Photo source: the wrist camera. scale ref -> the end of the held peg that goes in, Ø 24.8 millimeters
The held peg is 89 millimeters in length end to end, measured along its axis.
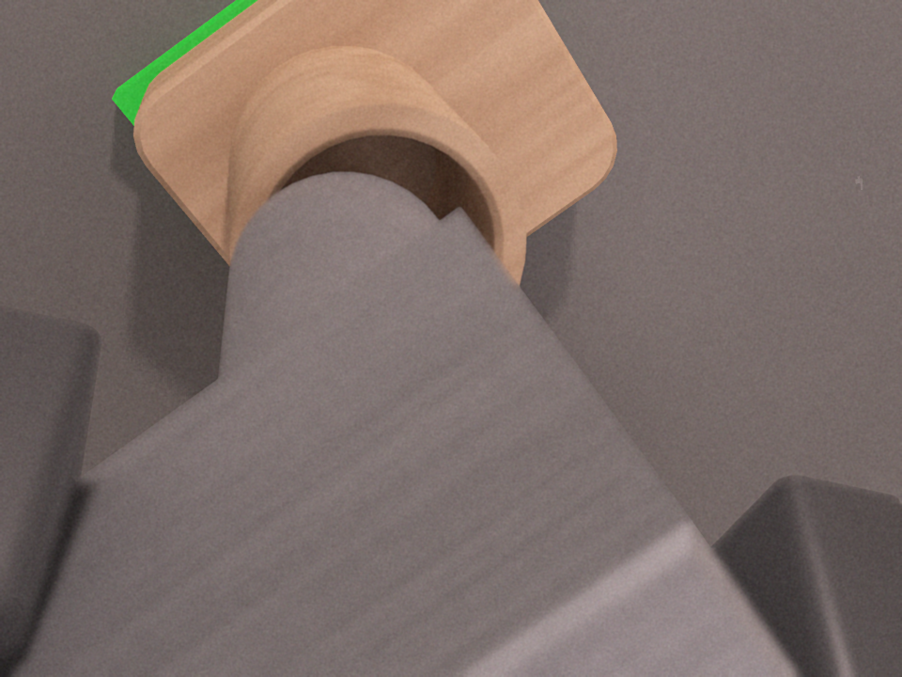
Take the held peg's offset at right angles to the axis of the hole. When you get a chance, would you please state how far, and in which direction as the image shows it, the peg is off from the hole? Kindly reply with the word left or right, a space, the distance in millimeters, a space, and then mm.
left 5 mm
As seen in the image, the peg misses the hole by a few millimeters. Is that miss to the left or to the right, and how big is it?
To the left, 5 mm
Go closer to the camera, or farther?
Closer.
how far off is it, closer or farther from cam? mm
farther, 1 mm
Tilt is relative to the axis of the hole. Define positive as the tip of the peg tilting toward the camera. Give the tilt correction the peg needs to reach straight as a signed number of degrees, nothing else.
3.2
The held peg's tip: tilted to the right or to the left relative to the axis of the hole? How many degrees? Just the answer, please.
right, 0.5 degrees
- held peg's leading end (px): (344, 285)
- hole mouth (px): (381, 253)
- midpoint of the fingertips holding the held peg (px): (414, 505)
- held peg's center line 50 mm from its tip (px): (397, 507)
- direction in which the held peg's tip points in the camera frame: [-0.16, -0.34, 0.93]
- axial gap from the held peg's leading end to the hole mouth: 3 mm
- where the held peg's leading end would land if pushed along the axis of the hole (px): (341, 275)
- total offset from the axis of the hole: 5 mm
